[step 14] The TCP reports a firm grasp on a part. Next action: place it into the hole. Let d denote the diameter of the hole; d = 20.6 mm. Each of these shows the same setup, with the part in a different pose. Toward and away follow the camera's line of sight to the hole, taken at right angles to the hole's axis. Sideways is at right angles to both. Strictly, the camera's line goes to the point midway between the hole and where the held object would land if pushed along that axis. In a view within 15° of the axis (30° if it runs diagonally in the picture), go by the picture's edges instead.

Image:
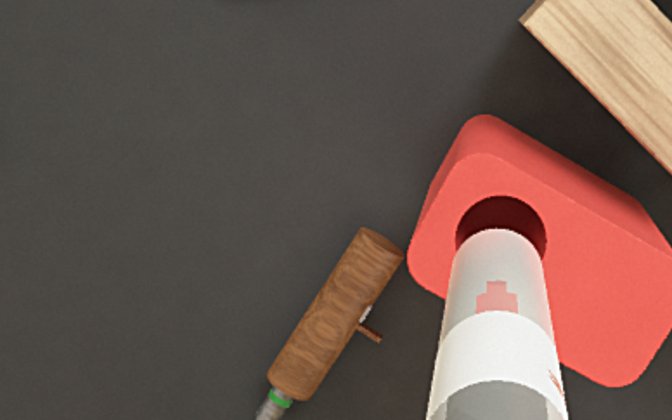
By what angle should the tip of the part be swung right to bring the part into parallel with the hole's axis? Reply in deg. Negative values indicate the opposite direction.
0

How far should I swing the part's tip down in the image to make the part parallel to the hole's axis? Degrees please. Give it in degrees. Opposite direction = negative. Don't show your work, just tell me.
0

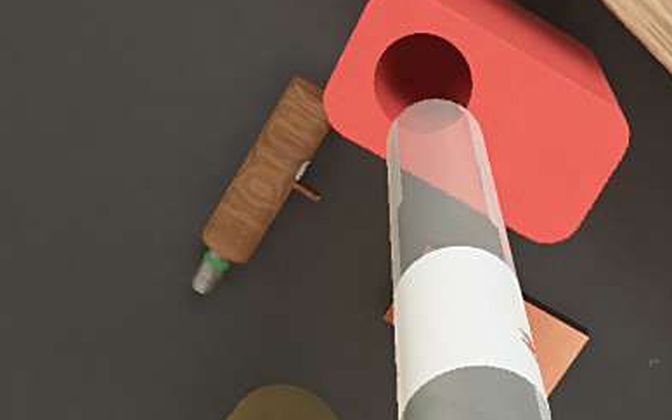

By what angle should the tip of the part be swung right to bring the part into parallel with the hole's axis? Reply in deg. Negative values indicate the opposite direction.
6

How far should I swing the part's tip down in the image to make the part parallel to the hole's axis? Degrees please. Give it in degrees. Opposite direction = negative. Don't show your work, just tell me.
8

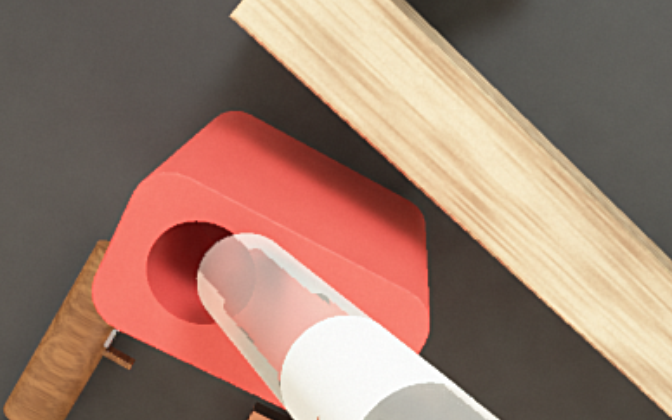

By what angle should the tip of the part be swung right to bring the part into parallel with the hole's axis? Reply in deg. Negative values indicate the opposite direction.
17

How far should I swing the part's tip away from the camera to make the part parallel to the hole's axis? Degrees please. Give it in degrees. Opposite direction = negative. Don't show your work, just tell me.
-13

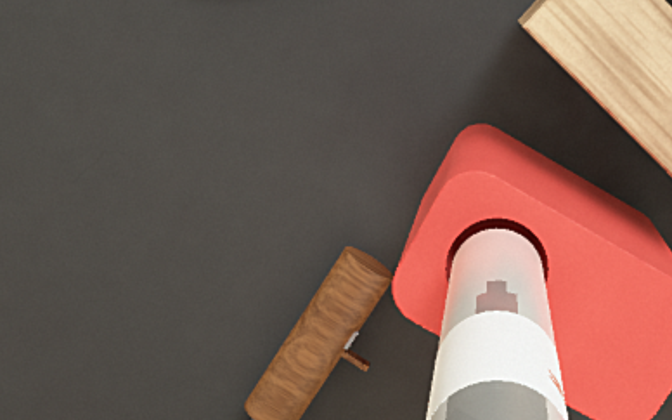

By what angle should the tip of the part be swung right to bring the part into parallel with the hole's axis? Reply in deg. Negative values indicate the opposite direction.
0

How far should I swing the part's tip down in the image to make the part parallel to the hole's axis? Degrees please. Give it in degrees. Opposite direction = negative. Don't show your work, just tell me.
0

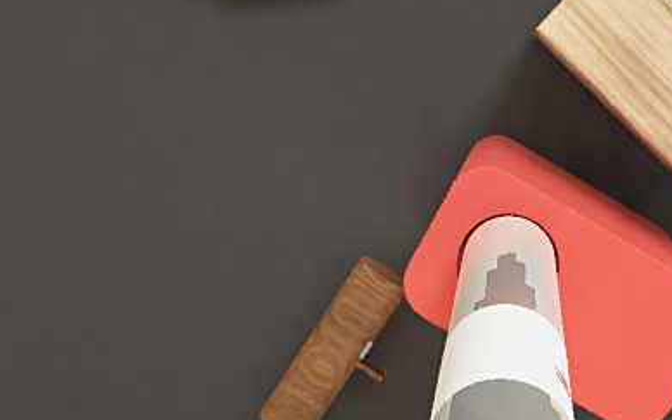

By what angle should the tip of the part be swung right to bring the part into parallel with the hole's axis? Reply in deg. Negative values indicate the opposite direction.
0

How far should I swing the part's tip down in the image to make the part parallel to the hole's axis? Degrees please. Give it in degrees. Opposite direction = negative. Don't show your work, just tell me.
4

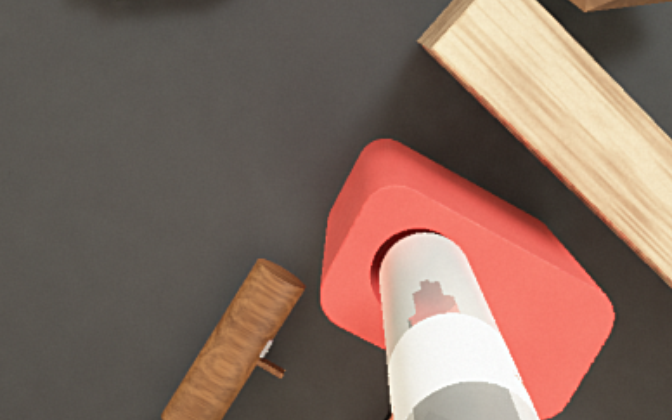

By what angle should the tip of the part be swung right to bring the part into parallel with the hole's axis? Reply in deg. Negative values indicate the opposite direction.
0

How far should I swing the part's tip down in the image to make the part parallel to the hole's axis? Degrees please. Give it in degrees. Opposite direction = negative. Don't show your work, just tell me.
0

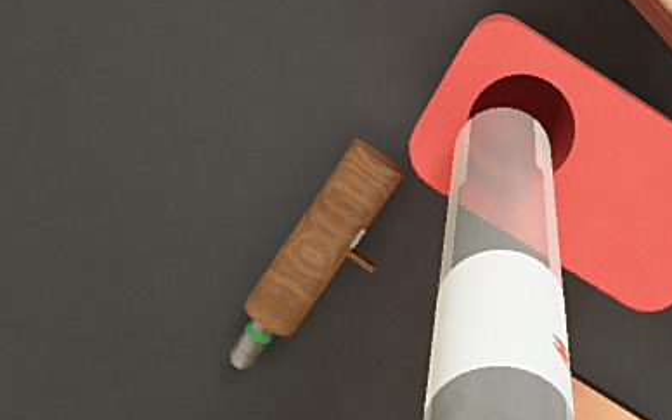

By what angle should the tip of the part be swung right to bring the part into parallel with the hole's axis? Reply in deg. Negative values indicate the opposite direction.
-1

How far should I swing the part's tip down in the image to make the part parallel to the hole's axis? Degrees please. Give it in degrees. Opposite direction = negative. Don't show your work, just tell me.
14

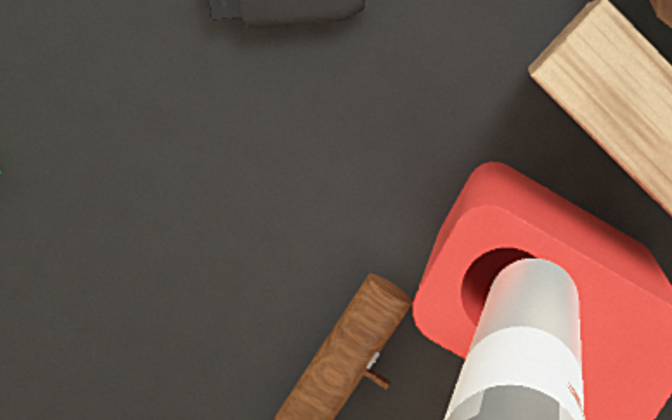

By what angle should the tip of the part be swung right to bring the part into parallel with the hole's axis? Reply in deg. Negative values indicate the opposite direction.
-3

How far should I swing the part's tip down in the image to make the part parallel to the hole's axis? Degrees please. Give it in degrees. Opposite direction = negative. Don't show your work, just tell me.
-2
